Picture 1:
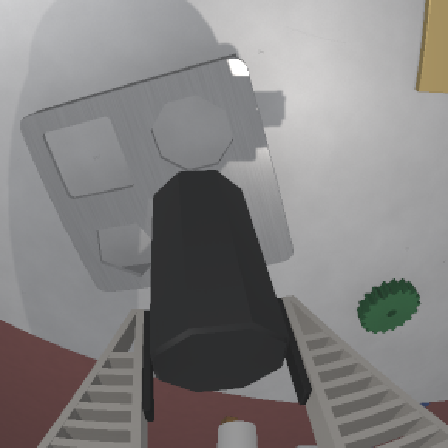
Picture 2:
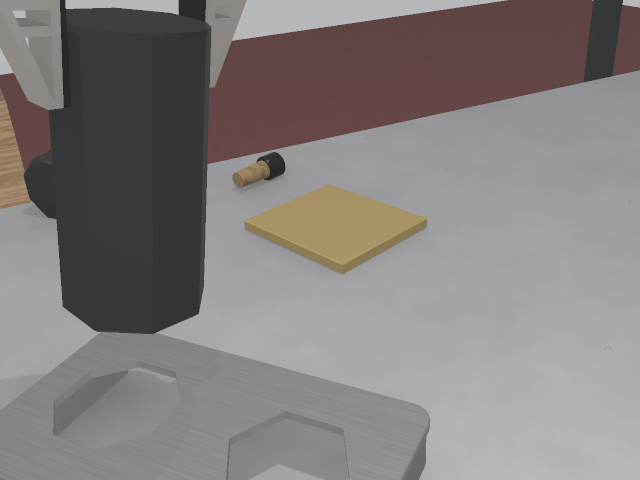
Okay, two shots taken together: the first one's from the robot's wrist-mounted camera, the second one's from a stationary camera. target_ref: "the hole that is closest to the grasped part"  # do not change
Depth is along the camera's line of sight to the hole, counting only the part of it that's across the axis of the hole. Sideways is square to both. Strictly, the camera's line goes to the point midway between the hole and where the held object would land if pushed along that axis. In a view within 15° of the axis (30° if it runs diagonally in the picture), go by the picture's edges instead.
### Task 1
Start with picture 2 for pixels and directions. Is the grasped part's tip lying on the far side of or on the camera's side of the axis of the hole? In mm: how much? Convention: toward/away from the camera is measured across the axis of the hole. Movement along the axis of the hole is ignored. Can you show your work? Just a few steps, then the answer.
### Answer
Picture 2: tip at [136, 299], hole at [117, 401]
Picture 1: tip at [198, 205], hole at [192, 135]
Let g be the gap along the axis, d the offset away from picture 2's camera, and s the offset to the right in picture 2
s ≈ 12.1 mm
In picture 2 it looks 26.5 mm out along the axis: 0.79 g + 0.61 d - 0.02 s = 26.5
In picture 1 it looks 29.9 mm out along the axis: 0.36 g - 0.9 d + 0.25 s = 29.9
Solving: g = 43.5 mm, d = -12.5 mm
Answer: 12.5 mm to the camera's side
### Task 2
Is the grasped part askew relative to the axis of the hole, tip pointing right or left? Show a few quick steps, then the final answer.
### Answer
Tip at [136, 299]
50 mm back along its center line: [133, 133]
If it were straight, that would be at [102, 135]
The difference has a component of 30.7 px right
At about 4.0 px/mm, that's 30.7 / 4.0 = 7.7 mm
Its back end leans asin(7.7 / 50) = 9° that way, so its tip points left
Answer: left
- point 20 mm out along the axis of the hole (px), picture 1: [189, 150]
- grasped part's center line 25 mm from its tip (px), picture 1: [203, 243]
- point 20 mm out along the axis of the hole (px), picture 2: [105, 352]
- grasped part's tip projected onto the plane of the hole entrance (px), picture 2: [160, 414]
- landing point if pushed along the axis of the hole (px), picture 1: [202, 163]
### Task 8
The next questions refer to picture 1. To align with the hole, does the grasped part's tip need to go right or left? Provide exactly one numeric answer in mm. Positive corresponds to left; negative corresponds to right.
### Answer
7.4
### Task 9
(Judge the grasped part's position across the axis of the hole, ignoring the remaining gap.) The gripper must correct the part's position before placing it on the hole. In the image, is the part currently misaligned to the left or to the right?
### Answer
To the right
